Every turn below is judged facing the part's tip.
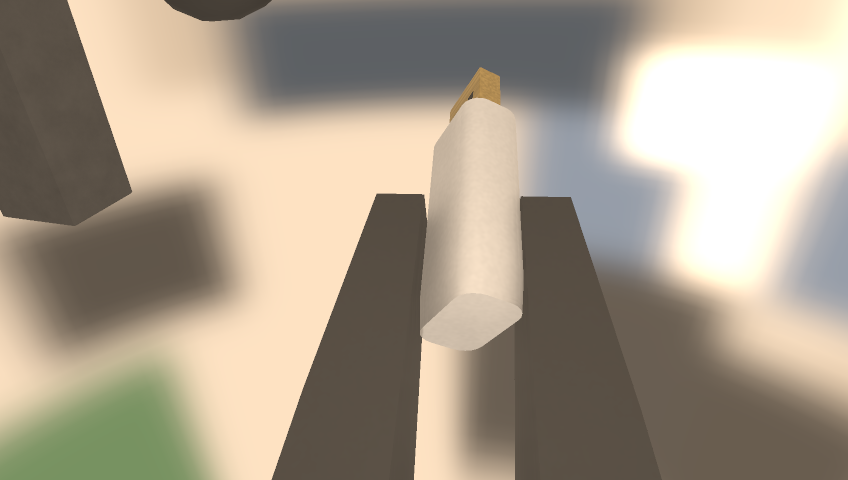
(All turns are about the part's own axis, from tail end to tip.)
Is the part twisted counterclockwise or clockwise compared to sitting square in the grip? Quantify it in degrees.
counterclockwise, 29°
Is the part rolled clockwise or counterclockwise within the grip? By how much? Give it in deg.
counterclockwise, 29°
